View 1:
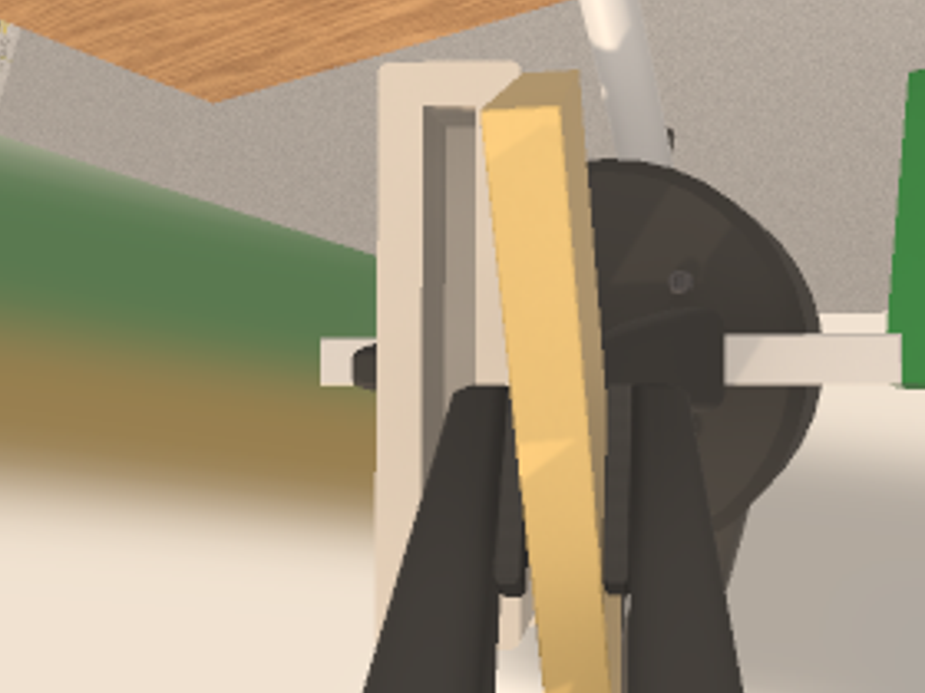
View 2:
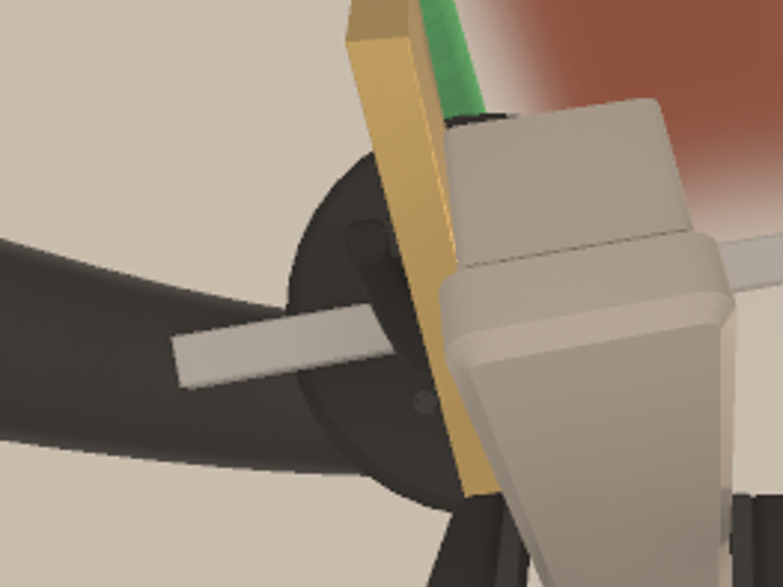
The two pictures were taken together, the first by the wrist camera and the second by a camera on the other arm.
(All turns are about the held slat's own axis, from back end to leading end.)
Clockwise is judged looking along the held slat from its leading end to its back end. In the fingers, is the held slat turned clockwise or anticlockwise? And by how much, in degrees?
clockwise, 3.0°
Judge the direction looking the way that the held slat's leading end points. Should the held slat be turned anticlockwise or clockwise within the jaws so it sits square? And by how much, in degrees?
clockwise, 3.0°
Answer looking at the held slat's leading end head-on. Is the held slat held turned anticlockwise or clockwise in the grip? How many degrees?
clockwise, 3.0°
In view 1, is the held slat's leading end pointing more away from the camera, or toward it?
away
